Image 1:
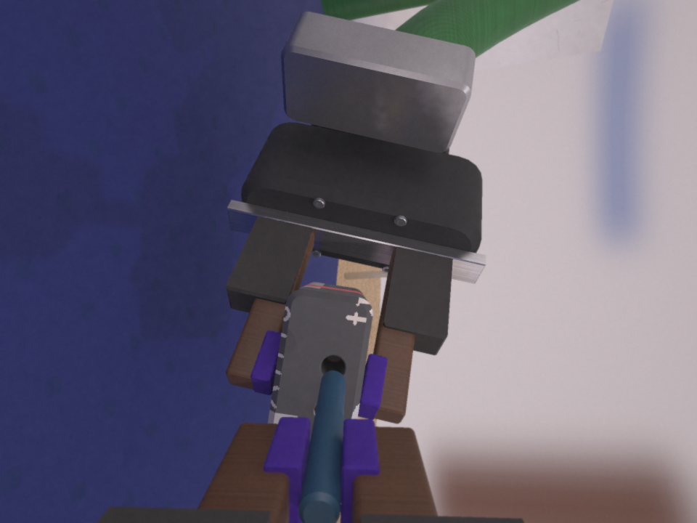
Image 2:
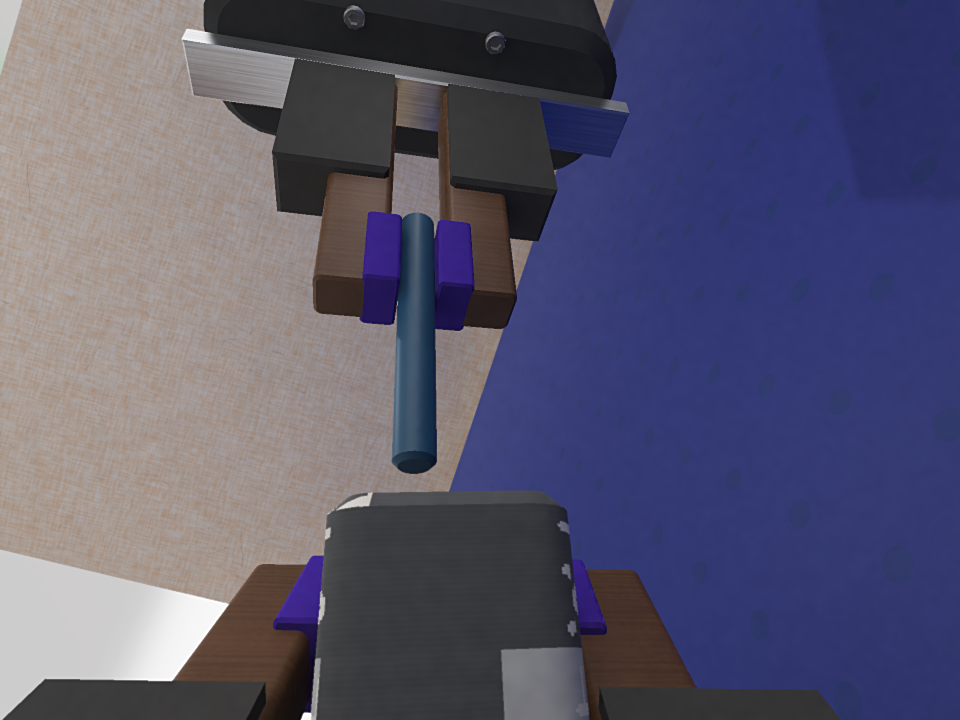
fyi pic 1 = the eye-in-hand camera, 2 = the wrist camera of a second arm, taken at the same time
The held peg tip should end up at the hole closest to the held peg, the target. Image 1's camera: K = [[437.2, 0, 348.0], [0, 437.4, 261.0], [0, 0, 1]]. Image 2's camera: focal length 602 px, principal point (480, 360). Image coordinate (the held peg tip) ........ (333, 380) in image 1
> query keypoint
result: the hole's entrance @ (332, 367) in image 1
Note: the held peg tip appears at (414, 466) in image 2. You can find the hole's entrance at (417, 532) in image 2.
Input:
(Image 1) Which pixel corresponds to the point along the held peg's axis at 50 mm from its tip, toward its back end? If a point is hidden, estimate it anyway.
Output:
(321, 490)

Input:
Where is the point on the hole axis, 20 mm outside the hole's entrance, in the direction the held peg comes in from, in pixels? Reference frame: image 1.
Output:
(331, 384)

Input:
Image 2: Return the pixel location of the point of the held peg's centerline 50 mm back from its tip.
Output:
(417, 243)

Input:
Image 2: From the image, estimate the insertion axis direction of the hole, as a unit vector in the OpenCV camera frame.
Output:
[0.04, 0.88, -0.47]

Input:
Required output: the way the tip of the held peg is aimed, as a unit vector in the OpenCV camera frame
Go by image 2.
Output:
[0.05, 0.81, -0.59]

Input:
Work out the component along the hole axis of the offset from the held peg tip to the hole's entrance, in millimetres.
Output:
10.4 mm

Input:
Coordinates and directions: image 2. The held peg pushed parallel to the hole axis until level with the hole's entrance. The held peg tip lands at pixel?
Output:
(413, 534)

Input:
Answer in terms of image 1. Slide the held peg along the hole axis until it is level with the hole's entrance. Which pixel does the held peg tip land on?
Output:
(333, 372)

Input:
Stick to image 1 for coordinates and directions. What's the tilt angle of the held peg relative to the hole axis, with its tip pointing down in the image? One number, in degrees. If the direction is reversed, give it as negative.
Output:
-8

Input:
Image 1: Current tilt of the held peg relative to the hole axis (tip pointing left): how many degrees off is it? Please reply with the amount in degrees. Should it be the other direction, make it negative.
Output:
-1

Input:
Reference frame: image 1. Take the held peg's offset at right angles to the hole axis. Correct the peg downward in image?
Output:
No

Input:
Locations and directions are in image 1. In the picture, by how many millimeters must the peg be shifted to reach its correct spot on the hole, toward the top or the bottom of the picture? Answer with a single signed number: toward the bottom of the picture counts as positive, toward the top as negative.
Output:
-1.5 mm

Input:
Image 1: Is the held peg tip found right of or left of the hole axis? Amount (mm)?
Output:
right, 0.3 mm

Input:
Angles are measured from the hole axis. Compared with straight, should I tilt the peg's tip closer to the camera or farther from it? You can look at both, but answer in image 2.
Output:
Farther from the camera.

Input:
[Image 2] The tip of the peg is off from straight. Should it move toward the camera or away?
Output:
away
